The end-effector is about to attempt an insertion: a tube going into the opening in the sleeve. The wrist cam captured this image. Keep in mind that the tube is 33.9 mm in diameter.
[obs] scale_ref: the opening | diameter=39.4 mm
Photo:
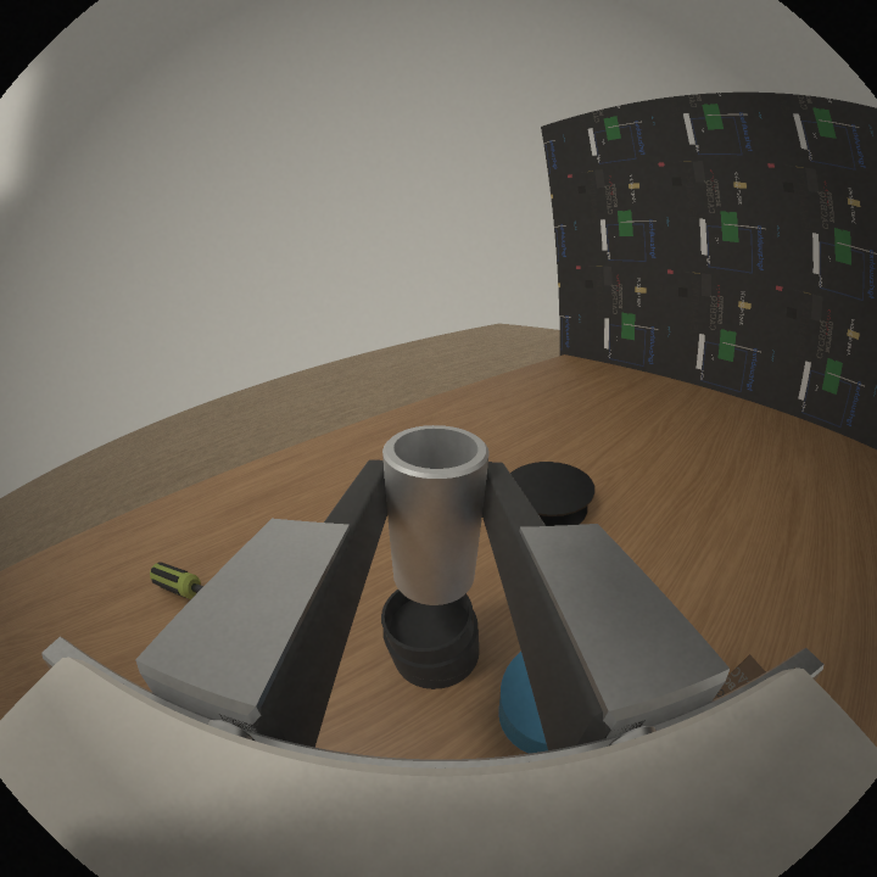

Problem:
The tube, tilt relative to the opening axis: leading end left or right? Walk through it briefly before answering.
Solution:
Leading end at (434, 572)
50 mm back along its center line: (435, 473)
If it were straight, that would be at (416, 472)
The difference has a component of 18.1 px right
At about 3.0 px/mm, that's 18.1 / 3.0 = 6.0 mm
Its back end leans asin(6.0 / 50) = 7° that way, so its leading end points left
Answer: Left
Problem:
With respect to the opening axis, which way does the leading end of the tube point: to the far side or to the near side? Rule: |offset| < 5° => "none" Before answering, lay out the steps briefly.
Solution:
If it were straight, the tube would be seen about 42° from end-on
It's seen about 41° from end-on
Its back end leans 42 - 41 = 1° to the near side, so its leading end points to the far side
Answer: none
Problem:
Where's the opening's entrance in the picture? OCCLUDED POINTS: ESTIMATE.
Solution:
(426, 612)
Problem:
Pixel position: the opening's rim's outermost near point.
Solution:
(433, 647)
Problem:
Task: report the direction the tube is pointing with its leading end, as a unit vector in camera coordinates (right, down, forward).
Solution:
[-0.02, 0.89, 0.45]
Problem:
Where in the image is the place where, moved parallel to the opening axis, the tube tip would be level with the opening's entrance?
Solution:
(440, 606)
